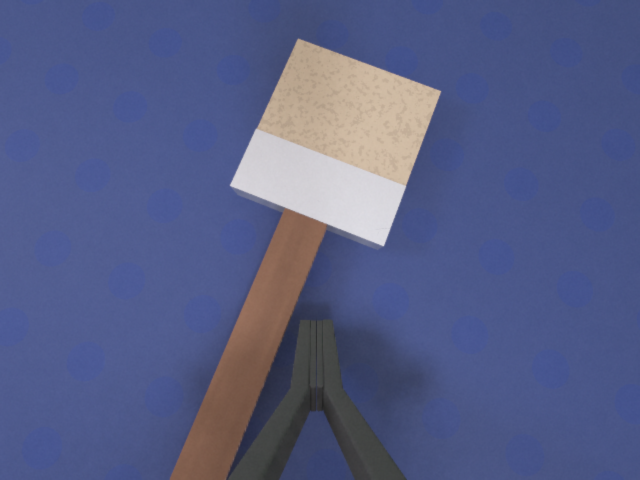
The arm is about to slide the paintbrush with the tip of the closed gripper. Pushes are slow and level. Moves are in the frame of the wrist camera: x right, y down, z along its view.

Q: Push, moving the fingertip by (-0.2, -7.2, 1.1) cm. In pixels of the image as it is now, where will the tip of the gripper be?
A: (312, 154)

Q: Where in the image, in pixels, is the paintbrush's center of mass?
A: (310, 209)

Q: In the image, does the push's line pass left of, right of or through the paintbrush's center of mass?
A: Through it

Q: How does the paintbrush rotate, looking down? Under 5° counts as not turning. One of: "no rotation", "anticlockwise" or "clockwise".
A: no rotation
